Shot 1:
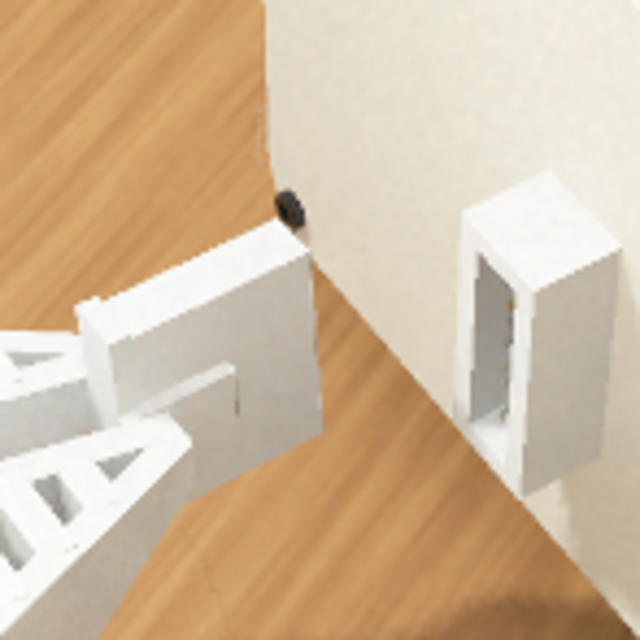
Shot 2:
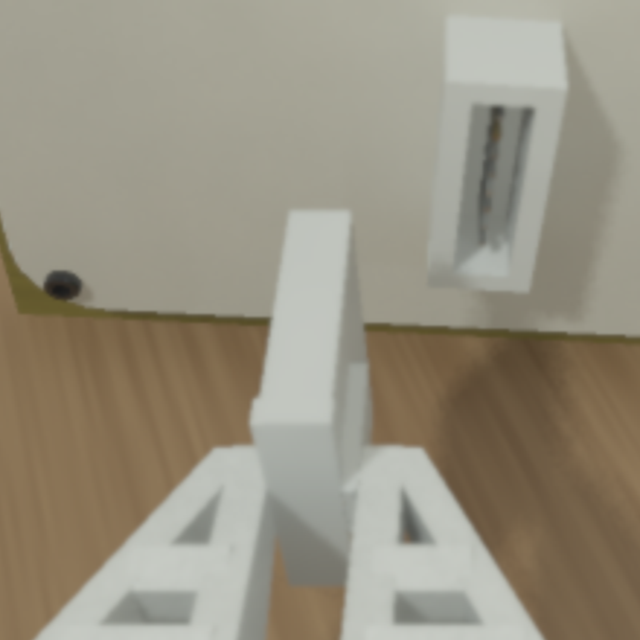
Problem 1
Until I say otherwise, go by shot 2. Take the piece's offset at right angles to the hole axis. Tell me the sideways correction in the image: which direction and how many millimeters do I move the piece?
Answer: Right, 14.0 mm
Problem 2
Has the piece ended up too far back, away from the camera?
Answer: Yes
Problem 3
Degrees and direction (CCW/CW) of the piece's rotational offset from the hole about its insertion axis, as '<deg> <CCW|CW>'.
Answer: 5 CCW
